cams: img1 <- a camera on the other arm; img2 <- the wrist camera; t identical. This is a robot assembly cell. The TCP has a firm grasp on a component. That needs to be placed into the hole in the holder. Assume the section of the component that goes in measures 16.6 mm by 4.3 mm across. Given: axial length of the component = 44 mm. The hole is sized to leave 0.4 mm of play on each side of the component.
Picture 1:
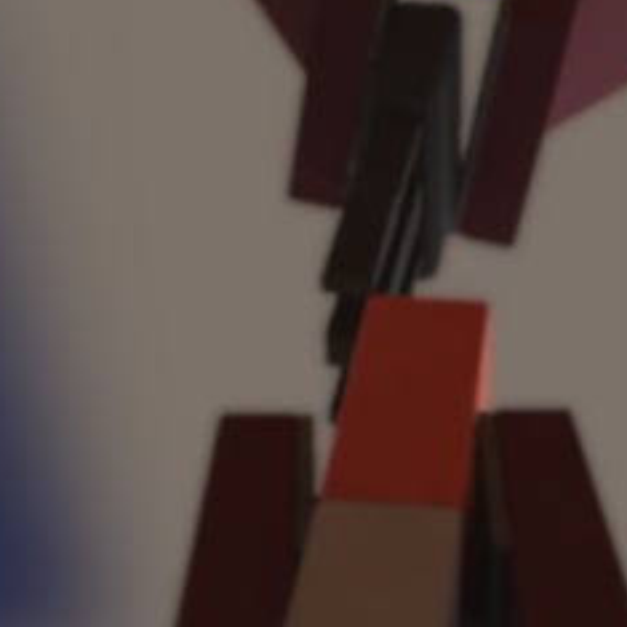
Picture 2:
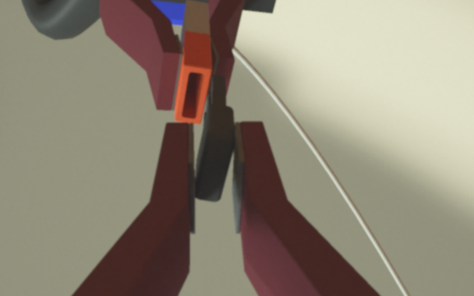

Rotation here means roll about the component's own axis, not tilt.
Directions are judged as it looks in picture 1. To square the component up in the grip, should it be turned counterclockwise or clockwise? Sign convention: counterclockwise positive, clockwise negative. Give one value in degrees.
-11

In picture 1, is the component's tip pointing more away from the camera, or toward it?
Toward

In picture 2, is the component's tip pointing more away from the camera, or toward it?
Away

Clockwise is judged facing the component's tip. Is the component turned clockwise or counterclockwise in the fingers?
Counterclockwise
